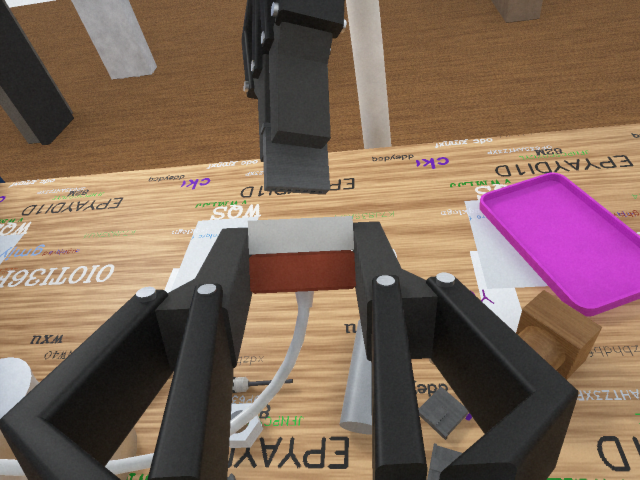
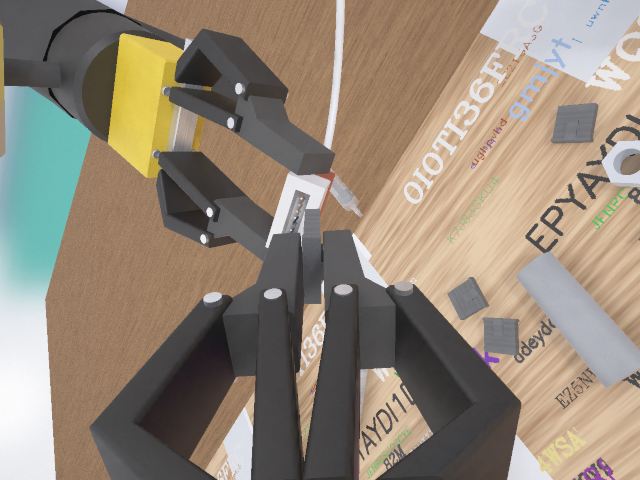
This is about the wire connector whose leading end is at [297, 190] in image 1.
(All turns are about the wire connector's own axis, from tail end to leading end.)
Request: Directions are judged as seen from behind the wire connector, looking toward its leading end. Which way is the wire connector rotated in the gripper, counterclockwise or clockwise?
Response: clockwise

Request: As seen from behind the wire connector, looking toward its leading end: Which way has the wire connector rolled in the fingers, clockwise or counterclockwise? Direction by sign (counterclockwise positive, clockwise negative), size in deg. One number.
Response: -3

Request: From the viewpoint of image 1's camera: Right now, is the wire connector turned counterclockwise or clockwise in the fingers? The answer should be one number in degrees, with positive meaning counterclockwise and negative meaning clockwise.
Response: 3

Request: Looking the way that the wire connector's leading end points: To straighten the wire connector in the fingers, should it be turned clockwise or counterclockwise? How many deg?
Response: counterclockwise, 3°
